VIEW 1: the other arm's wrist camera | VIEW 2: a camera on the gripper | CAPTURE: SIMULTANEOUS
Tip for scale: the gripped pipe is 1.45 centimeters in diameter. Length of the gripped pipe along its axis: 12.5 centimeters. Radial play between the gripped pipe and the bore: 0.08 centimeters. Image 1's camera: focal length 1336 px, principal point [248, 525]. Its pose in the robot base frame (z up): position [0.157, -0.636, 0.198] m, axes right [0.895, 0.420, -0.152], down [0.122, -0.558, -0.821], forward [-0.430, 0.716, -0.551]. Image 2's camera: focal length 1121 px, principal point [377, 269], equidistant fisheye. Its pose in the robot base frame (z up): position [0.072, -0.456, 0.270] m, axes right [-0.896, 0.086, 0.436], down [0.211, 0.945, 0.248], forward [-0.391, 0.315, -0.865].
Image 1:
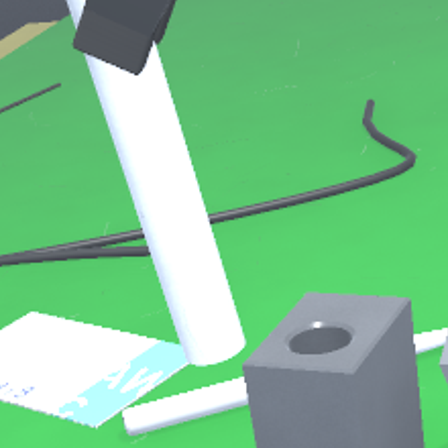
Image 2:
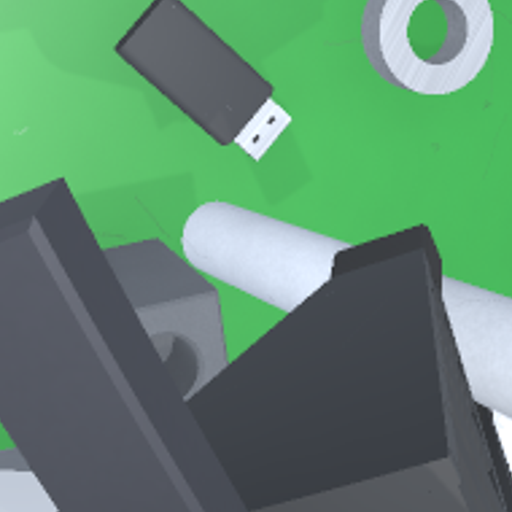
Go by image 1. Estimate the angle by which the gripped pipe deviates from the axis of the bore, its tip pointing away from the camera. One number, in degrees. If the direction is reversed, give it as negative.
-1
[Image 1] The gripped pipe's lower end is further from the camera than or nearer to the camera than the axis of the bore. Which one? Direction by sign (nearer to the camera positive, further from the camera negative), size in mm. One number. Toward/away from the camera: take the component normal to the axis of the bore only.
+21
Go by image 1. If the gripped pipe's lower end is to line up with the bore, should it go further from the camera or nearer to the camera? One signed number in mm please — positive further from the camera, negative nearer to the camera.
+21
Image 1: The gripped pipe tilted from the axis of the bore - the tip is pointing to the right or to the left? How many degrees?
right, 7°
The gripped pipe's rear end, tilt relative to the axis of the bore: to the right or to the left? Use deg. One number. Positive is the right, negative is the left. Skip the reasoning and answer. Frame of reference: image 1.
-7
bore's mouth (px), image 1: [319, 337]
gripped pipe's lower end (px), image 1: [215, 349]
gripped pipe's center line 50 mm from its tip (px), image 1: [149, 142]
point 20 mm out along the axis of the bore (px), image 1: [309, 262]
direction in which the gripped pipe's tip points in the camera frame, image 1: [0.27, 0.81, 0.52]
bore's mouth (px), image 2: [164, 371]
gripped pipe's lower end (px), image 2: [215, 237]
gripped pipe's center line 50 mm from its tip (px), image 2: [342, 288]
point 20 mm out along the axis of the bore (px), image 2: [191, 405]
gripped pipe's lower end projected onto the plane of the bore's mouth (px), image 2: [198, 225]
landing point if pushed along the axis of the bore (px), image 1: [223, 393]
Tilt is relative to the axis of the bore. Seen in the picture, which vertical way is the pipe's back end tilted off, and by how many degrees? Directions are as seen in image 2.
Up, 3°
